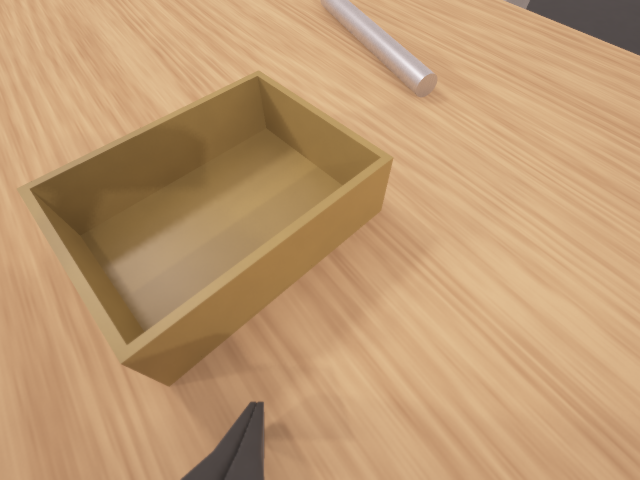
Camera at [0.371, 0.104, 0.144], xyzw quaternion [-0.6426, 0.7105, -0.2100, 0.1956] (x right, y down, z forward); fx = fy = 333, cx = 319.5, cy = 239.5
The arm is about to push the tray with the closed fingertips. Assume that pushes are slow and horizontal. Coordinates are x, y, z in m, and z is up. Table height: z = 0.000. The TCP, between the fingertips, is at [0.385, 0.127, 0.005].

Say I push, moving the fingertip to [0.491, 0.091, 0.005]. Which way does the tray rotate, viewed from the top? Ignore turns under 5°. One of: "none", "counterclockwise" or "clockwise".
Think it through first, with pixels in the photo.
The push goes from [257, 420] to [323, 195].
In the photo, it goes mostly up.
The center of mass is at [224, 208]. Projected to the push's height, it's at [228, 219].
The push's line passes right of the center of mass.
Pushing up, right of the center of mass, turns it counterclockwise.
Answer: counterclockwise

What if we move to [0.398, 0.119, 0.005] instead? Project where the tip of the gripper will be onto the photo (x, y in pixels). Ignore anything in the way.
[276, 383]
